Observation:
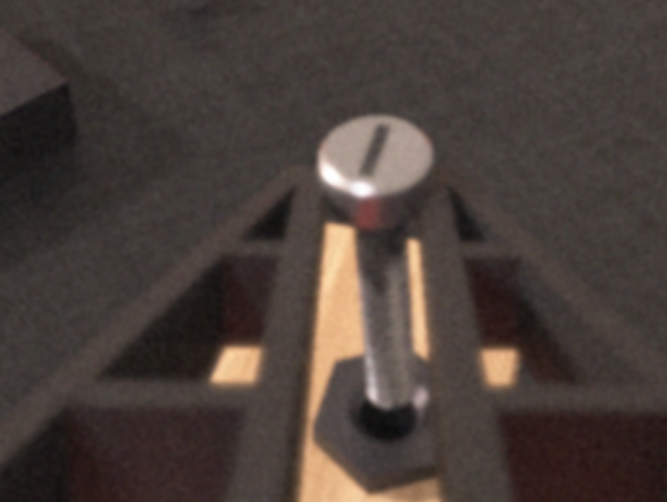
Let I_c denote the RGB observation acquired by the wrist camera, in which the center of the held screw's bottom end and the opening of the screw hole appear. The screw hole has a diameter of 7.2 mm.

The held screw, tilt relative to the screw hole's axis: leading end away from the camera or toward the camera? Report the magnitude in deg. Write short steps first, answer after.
Leading end at [391, 387]
30 mm back along its center line: [378, 203]
If it were straight, that would be at [396, 202]
The difference has a component of 0.9 px toward the camera
At about 6.97 px/mm, that's 0.9 / 6.97 = 0.1 mm
Its back end leans asin(0.1 / 30) = 0° that way
Answer: 0°
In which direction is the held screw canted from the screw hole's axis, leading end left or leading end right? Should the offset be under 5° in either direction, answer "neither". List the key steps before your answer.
Leading end at [391, 387]
30 mm back along its center line: [378, 203]
If it were straight, that would be at [396, 202]
The difference has a component of 17.1 px left
At about 9.67 px/mm, that's 17.1 / 9.67 = 1.8 mm
Its back end leans asin(1.8 / 30) = 3° that way, so its leading end points right
Answer: neither
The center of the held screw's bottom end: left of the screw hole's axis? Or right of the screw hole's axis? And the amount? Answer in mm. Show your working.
Leading end at [391, 387], screw hole at [389, 407]
Gap along the axis ≈ 3.3 mm
Pushed straight in, it lands at [391, 405]
Its miss has a component of 2.4 px right
Scale that way ≈ 8.34 px/mm
Offset = 2.4 / 8.34 = 0.3 mm
Answer: Right, 0.3 mm
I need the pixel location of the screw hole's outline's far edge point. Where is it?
[389, 381]
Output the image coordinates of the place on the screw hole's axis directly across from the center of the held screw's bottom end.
[389, 389]
